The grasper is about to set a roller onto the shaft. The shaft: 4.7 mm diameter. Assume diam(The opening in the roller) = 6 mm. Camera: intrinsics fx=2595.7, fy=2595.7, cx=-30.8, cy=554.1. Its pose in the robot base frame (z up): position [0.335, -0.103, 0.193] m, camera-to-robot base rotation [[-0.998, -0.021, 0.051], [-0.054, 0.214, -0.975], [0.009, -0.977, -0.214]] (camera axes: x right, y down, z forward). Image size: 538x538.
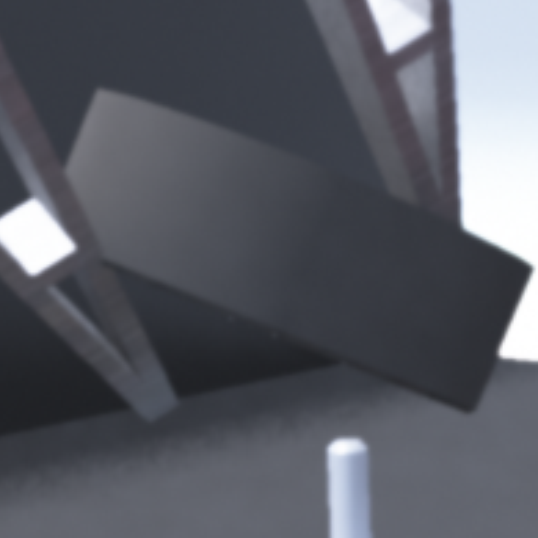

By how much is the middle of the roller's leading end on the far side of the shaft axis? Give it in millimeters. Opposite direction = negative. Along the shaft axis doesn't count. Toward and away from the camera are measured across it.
7.4
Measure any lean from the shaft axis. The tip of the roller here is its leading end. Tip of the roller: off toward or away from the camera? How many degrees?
Toward, 8°
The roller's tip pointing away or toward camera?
toward
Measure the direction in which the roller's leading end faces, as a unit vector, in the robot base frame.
[0.36, 0.10, -0.93]
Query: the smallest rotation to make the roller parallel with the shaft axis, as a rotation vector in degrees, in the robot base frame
[-6, 26, 0]
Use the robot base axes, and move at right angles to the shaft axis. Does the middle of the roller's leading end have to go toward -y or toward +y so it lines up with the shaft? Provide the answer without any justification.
+y
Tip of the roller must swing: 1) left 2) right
2
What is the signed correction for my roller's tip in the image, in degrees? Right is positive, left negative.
25°
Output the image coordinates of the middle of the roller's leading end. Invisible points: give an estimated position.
(253, 327)
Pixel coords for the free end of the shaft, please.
(347, 441)
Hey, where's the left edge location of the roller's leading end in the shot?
(38, 239)
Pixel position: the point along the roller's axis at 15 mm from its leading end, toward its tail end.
(301, 214)
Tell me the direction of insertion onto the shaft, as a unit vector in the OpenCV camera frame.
[0.07, 0.97, 0.22]
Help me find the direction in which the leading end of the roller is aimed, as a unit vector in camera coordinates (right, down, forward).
[-0.37, 0.92, 0.12]
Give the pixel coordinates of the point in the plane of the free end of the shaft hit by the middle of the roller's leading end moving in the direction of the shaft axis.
(258, 435)
